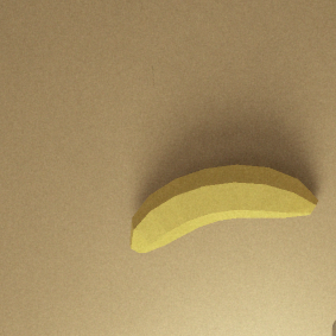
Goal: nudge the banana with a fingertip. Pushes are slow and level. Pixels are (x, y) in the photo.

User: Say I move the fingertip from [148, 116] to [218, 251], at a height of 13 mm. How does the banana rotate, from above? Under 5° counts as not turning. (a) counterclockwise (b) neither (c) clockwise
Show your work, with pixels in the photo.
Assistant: In the photo, it goes mostly down.
The center of mass is at [214, 202].
The push's line passes left of the center of mass.
Pushing down, left of the center of mass, turns it counterclockwise.
Answer: a
